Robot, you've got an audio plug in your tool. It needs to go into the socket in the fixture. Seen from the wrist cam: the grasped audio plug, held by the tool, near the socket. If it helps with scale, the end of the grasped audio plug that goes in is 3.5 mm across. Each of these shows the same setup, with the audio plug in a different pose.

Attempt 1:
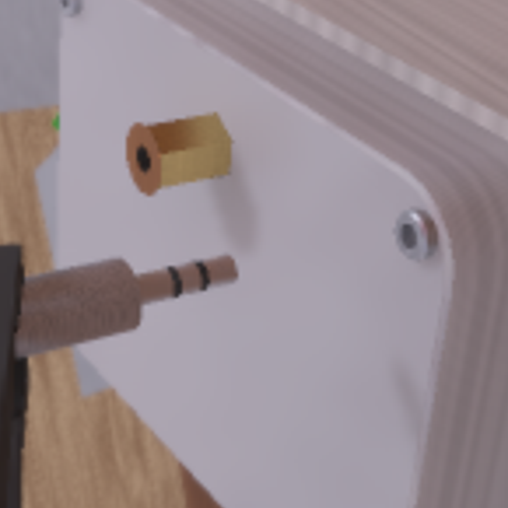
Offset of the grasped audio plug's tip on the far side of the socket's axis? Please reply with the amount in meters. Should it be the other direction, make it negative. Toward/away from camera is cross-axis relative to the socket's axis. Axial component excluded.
-0.027
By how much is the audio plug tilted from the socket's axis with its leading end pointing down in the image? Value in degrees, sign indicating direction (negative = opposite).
0
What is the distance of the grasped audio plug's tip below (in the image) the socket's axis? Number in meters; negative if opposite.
0.015
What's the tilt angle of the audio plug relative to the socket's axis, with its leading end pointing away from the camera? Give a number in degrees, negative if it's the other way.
0

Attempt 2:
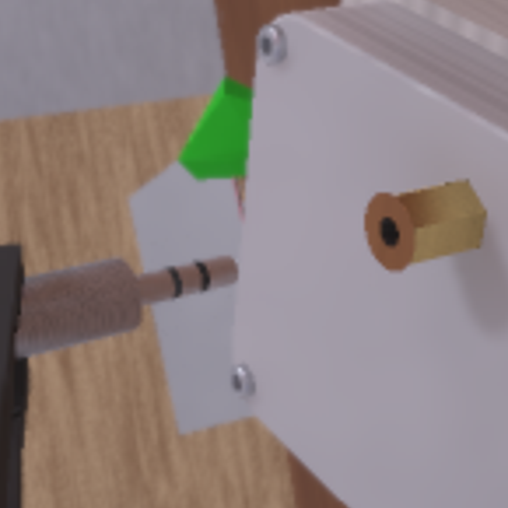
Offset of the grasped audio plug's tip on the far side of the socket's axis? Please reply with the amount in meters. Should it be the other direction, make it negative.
0.000
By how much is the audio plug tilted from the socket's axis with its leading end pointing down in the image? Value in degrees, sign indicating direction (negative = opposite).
0
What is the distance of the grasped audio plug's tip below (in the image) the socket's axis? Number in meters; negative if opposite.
0.000
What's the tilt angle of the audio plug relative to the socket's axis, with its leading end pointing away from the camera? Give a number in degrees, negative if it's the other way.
0

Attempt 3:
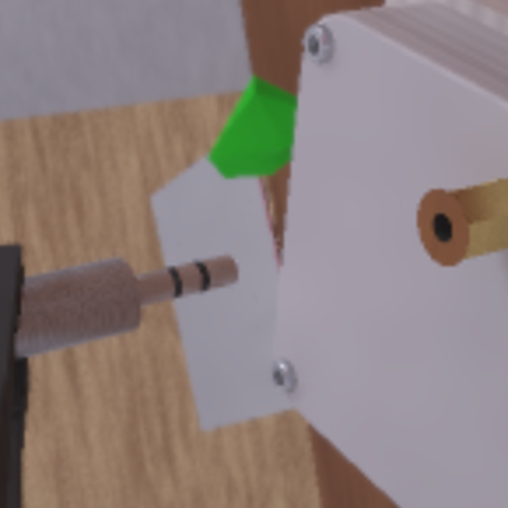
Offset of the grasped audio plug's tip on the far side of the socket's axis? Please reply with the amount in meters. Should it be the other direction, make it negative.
0.000
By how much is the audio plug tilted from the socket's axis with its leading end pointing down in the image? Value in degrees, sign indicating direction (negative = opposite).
0
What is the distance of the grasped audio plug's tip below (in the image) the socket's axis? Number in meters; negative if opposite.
-0.001
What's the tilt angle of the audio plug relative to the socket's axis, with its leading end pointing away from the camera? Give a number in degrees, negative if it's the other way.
0

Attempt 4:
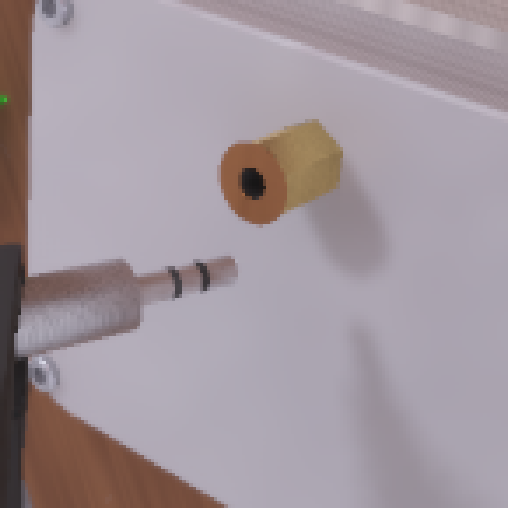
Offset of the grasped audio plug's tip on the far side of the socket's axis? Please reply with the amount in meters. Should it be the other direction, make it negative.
0.005
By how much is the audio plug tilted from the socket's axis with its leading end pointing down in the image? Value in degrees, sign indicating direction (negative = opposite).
11
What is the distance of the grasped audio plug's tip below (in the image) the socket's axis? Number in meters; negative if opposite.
0.008
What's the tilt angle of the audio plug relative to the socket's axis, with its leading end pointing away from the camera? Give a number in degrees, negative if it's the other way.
-15

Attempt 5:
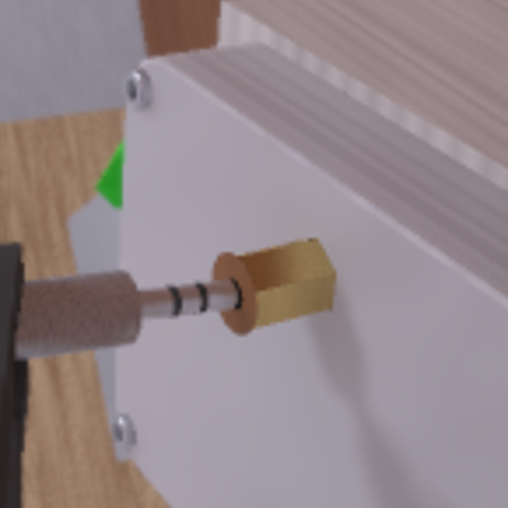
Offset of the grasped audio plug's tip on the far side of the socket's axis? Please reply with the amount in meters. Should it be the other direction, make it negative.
0.000
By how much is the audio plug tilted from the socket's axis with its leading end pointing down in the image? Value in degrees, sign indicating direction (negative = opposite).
5
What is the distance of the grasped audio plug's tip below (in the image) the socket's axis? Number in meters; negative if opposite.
0.000
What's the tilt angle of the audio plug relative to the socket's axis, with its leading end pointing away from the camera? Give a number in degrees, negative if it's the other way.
3

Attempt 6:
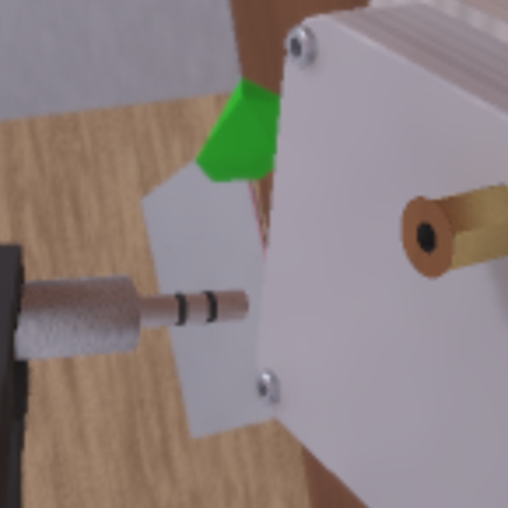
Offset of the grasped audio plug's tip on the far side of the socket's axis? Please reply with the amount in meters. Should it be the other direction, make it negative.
0.002
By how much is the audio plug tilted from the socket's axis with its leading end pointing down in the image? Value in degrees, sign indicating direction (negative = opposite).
9
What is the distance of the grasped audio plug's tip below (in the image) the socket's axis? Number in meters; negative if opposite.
0.003
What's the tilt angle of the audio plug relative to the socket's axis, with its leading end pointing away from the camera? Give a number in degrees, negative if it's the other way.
-5

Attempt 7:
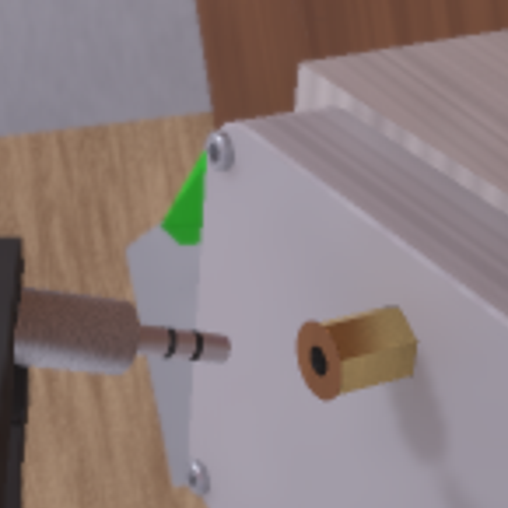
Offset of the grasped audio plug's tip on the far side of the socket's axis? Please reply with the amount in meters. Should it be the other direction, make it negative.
-0.001
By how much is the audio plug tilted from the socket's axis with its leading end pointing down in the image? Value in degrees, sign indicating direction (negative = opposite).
17
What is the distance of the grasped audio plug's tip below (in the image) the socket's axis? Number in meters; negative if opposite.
-0.004
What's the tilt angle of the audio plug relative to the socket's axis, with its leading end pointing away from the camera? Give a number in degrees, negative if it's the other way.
9

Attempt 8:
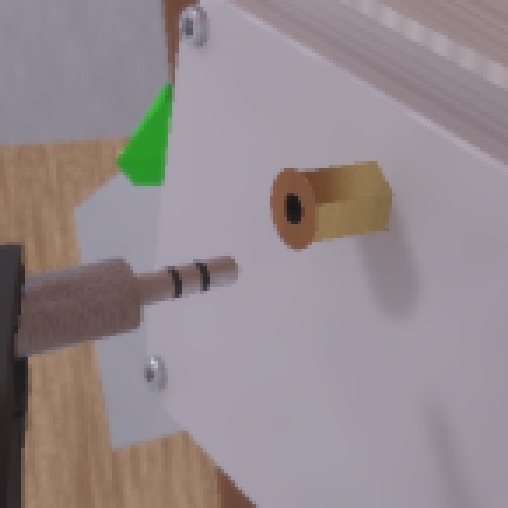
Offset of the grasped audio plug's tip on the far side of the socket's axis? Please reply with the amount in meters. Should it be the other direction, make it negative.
-0.002
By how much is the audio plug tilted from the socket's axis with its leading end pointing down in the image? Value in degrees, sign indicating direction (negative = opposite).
-3
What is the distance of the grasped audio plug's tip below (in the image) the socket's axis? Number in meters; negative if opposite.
0.006
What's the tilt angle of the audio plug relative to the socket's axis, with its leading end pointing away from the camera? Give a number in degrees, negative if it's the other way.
-1
